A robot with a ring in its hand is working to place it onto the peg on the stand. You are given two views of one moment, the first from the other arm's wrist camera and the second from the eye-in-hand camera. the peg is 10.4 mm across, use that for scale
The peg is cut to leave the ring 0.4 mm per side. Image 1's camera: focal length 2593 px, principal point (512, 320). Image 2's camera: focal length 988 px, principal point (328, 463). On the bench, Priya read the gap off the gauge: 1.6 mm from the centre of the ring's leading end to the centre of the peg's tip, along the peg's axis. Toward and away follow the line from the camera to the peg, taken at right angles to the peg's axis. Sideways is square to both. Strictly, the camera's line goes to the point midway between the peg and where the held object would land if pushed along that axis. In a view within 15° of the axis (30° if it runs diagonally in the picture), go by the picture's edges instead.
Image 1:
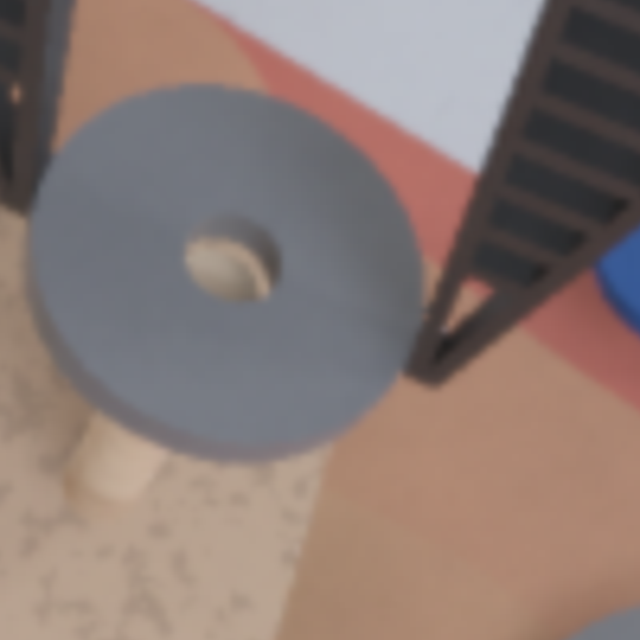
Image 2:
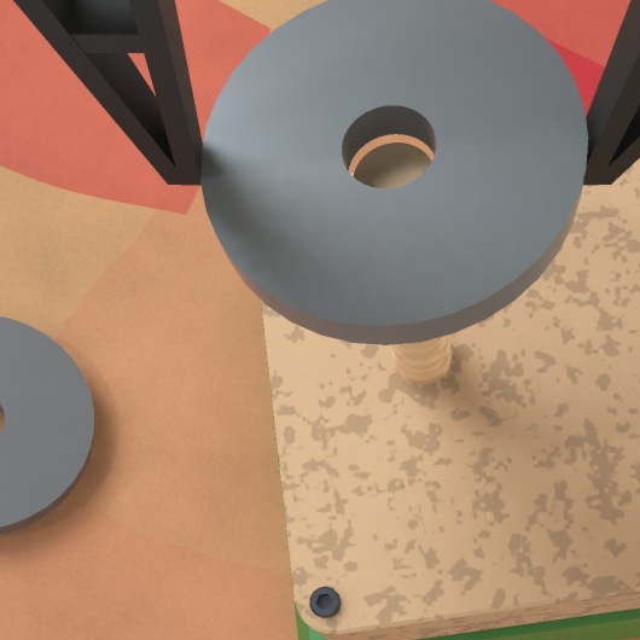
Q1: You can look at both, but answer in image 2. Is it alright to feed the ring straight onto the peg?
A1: Yes. It's lined up and straight, so slide it straight on.
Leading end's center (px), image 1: (220, 281)
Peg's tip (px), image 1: (215, 289)
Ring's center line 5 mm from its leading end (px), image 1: (232, 261)
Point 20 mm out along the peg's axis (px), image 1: (263, 207)
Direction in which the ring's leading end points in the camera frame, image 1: [-0.35, 0.45, 0.82]
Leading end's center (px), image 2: (392, 173)
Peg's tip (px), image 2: (394, 178)
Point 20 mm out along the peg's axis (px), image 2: (377, 74)
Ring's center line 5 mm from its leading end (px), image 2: (389, 150)
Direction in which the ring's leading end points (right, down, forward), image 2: [0.15, 0.27, 0.95]
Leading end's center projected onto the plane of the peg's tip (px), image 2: (393, 180)
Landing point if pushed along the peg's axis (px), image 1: (216, 287)
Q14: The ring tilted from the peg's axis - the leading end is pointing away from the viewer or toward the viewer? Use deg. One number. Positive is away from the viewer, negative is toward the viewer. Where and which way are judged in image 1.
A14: 0
